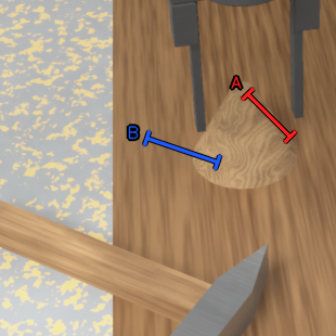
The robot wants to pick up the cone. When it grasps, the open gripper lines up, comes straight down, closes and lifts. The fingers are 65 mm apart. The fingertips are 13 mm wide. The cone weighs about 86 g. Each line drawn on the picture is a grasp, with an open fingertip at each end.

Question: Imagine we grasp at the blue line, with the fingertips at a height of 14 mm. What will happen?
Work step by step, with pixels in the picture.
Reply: Open fingertips: (146, 138) and (217, 162)
Way in: a finger hits the cone at (224, 144).
Answer: A finger hits the cone on the way in.
